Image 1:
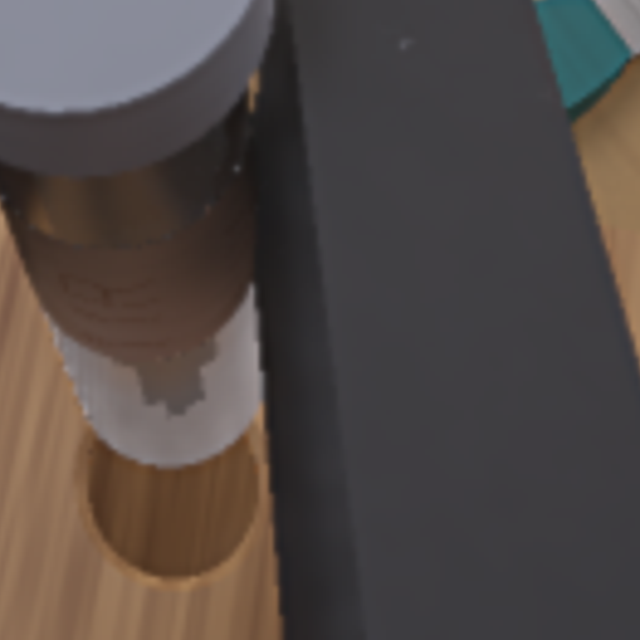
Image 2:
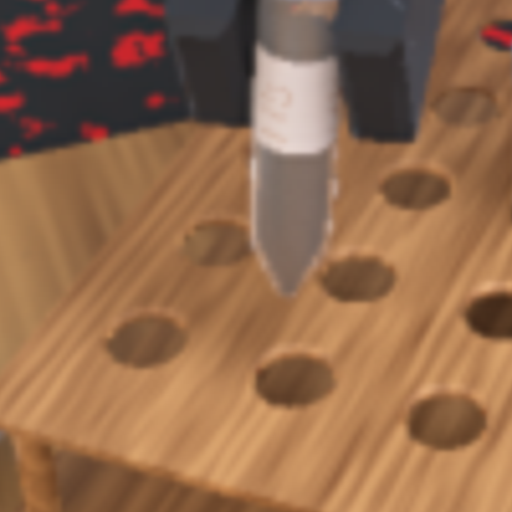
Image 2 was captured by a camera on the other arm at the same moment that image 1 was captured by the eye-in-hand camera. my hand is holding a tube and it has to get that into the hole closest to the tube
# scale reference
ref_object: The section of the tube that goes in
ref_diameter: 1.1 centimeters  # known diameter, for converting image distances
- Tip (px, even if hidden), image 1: (180, 405)
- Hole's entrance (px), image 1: (173, 477)
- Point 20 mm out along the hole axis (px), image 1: (182, 387)
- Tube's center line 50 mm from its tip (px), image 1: (96, 29)
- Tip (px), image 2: (287, 292)
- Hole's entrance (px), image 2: (293, 375)
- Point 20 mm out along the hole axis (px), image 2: (286, 269)
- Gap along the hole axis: 16.0 mm
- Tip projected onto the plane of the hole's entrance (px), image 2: (293, 376)
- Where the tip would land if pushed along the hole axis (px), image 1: (173, 475)
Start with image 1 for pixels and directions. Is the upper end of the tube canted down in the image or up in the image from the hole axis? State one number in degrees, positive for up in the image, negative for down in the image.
-0.6
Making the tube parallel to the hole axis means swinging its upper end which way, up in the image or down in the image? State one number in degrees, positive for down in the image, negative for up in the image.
-0.6
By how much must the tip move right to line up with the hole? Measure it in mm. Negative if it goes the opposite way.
0.0
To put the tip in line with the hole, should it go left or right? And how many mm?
0.0 mm
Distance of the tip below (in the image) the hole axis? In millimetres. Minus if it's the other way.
-0.1
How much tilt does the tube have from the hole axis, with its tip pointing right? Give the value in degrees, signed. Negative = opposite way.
5.1
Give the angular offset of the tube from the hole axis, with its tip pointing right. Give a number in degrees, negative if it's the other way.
5.1
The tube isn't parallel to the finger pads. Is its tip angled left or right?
Right
